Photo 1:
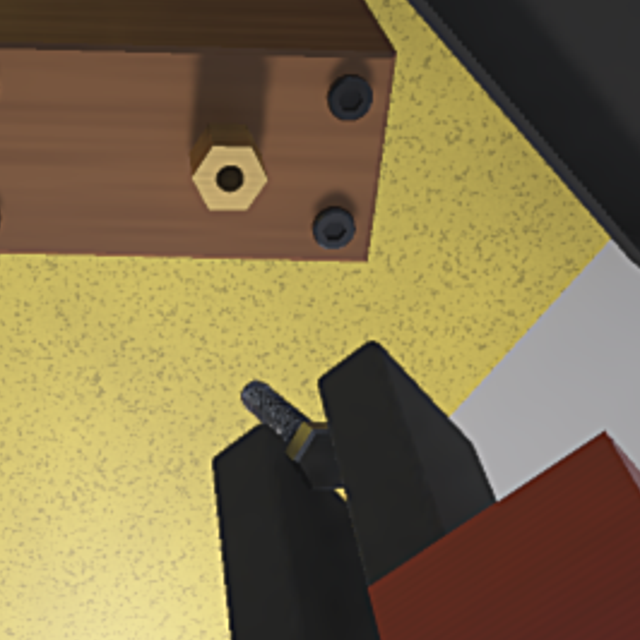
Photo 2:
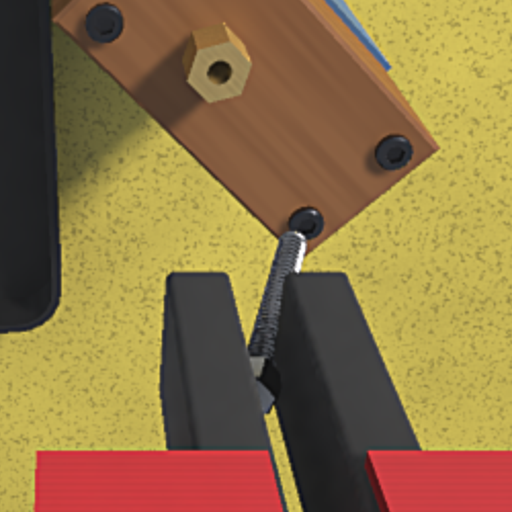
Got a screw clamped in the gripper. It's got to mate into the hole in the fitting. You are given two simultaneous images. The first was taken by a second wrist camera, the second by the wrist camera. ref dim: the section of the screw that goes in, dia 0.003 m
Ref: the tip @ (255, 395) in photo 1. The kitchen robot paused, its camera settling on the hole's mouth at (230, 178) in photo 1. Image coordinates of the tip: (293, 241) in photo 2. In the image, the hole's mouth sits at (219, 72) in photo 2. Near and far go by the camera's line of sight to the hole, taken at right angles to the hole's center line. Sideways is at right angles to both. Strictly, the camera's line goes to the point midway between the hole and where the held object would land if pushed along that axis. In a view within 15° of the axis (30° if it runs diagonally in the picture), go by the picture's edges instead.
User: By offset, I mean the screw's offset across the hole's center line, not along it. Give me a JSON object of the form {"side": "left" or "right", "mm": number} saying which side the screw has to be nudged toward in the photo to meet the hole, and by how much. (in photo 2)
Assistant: {"side": "left", "mm": 1.5}
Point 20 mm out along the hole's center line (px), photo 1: (242, 243)
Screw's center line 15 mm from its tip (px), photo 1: (297, 431)
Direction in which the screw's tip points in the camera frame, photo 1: [-0.12, -0.25, 0.96]
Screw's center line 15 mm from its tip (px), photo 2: (267, 331)
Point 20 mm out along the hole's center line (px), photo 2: (237, 125)
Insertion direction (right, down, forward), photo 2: [0.00, -0.55, 0.84]
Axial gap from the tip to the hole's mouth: 0.0519 m
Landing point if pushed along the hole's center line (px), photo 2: (231, 72)
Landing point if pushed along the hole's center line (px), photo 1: (220, 187)
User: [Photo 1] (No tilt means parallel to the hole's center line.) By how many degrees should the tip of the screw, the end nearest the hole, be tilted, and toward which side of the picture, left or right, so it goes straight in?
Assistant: 11° to the right
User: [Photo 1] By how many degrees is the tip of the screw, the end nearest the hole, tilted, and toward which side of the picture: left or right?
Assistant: 11° to the left
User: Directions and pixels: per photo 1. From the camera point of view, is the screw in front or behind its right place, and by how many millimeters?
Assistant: Behind, 0.8 mm
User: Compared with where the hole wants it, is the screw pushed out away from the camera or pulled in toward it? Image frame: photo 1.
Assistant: Pushed out
